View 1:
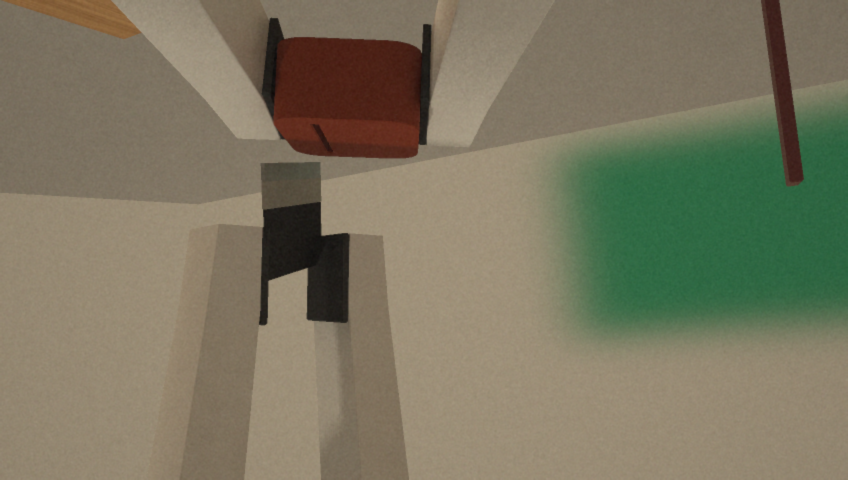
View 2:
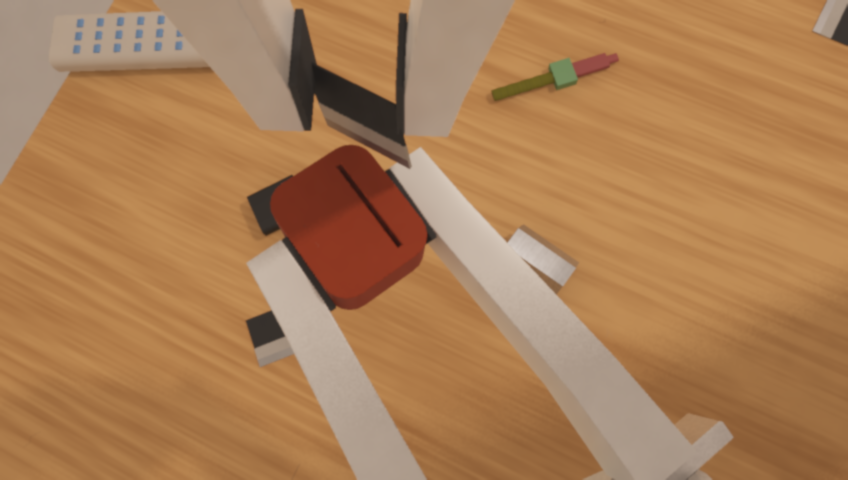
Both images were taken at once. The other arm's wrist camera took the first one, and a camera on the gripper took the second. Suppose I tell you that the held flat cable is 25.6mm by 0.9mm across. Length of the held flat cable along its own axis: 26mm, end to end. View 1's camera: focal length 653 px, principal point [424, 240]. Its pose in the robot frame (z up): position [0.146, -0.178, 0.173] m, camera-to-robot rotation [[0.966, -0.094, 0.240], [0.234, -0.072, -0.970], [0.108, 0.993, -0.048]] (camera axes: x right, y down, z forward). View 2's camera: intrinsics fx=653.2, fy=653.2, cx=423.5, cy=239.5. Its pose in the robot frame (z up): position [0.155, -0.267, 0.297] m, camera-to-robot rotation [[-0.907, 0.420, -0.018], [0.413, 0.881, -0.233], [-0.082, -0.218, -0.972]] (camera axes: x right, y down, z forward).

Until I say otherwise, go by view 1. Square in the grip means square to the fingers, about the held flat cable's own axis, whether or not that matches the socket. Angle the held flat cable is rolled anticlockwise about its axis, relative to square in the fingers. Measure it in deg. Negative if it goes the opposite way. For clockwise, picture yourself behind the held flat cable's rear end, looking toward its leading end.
-32

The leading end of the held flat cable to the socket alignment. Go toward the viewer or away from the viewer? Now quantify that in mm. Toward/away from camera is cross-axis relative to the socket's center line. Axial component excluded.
Toward, 13.1 mm

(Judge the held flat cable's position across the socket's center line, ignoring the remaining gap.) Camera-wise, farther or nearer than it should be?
Farther

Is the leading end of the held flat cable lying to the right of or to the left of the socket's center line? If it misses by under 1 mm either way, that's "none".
Left

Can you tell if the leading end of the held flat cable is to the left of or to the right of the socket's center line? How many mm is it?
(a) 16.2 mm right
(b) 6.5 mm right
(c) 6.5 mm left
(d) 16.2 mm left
c

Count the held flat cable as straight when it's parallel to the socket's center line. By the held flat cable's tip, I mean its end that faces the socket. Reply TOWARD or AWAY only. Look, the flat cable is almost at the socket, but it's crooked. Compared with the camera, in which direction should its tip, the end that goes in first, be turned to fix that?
AWAY

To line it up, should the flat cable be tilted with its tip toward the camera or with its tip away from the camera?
Tilt it 11° with its tip away from the camera.

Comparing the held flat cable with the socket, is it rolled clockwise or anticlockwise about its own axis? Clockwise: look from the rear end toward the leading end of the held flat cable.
Anticlockwise

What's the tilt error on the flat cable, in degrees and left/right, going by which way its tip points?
4° left

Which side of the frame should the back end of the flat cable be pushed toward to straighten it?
Left

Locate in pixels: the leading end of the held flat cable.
[292, 162]

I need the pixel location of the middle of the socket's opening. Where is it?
[323, 140]

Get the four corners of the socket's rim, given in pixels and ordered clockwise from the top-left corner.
[311, 124], [317, 124], [333, 153], [327, 152]

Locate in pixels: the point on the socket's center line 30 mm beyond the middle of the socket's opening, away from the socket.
[316, 278]

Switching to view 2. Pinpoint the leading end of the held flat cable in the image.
[368, 145]

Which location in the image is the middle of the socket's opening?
[368, 204]

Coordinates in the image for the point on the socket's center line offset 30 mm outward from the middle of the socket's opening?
[364, 156]

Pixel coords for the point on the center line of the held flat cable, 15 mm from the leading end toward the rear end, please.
[356, 110]

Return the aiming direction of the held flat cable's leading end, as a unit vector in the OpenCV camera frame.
[0.11, 0.41, 0.91]

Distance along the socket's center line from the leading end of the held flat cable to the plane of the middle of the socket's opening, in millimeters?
2.8 mm

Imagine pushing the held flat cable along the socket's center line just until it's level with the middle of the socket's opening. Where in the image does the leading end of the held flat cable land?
[369, 150]

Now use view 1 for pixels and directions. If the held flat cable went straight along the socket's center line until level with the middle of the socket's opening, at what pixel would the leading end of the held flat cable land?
[293, 150]
